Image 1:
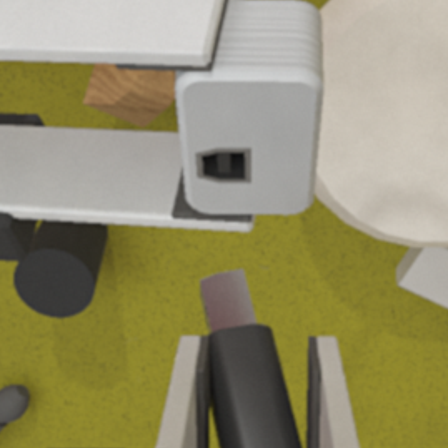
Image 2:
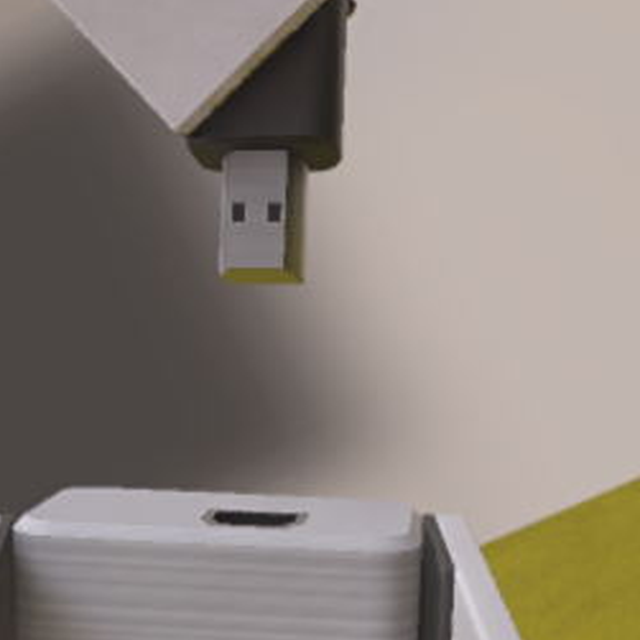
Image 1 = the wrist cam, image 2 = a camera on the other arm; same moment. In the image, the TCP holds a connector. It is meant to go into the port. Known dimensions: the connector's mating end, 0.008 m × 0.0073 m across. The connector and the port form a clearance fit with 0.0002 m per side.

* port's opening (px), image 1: [223, 165]
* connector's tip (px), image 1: [221, 284]
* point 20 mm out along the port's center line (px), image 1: [221, 262]
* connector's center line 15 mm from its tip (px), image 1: [239, 362]
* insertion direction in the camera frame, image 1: [0.00, -0.89, 0.46]
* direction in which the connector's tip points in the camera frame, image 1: [-0.22, -0.86, 0.46]
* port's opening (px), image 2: [253, 519]
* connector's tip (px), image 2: [259, 277]
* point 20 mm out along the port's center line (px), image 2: [258, 320]
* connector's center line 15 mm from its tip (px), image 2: [265, 128]
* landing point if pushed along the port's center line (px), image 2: [253, 519]
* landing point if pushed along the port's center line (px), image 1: [223, 165]
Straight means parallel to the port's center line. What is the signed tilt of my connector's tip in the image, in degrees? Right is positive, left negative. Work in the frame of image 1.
-12.7°
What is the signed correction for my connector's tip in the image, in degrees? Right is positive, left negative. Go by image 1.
12.7°
